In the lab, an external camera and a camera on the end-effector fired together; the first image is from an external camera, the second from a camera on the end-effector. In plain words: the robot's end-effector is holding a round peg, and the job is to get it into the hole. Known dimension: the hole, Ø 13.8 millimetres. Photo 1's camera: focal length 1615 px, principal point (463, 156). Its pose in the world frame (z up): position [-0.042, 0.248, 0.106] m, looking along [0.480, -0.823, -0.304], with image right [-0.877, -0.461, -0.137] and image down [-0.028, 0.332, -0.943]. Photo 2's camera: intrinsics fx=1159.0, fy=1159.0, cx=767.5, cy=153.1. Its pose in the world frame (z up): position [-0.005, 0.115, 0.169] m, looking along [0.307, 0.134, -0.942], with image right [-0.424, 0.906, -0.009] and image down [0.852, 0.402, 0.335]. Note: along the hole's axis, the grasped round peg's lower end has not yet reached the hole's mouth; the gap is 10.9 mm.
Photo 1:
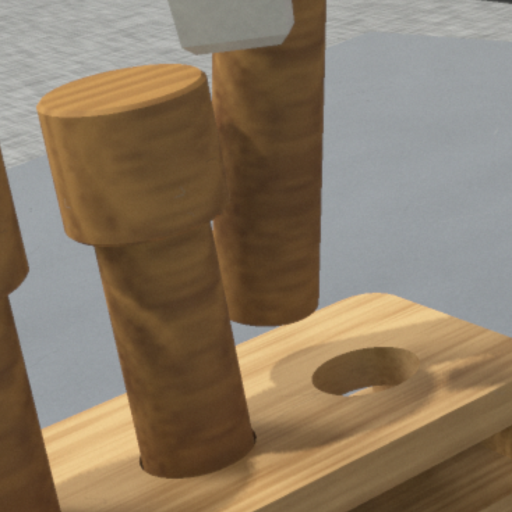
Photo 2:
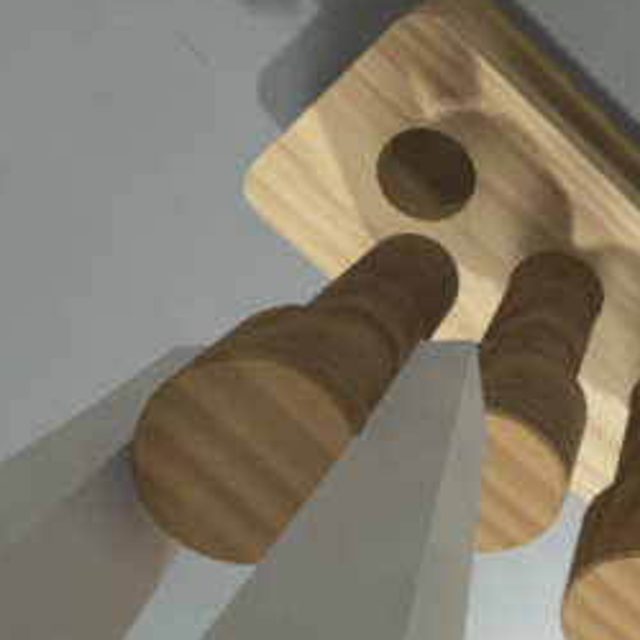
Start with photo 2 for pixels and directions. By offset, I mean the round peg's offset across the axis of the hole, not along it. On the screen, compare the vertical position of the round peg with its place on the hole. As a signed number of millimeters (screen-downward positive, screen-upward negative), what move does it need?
-11.0 mm
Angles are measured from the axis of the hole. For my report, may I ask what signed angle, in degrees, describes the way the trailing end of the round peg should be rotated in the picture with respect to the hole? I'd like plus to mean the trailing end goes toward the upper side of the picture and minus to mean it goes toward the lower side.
-11°
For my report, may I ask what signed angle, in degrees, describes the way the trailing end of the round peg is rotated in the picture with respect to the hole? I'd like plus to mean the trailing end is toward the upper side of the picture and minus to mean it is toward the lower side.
+11°
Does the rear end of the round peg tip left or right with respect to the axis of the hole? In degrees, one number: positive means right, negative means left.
+5
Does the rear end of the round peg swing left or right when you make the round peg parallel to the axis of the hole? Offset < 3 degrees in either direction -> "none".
left
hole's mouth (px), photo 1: (365, 370)
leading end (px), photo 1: (266, 300)
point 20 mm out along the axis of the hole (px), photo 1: (340, 224)
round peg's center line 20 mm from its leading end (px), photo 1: (267, 155)
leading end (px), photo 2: (409, 281)
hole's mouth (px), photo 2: (426, 175)
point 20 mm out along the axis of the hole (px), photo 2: (379, 233)
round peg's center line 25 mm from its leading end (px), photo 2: (358, 338)
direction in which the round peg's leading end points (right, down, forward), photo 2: [-0.08, -0.14, 0.99]
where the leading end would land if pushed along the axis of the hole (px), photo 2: (432, 247)
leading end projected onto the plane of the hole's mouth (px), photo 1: (281, 378)
